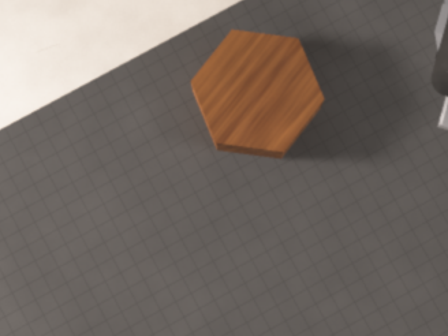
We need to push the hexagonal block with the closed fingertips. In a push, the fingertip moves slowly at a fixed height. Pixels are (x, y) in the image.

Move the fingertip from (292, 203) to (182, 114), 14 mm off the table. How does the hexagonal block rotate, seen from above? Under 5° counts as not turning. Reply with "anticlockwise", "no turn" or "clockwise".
clockwise
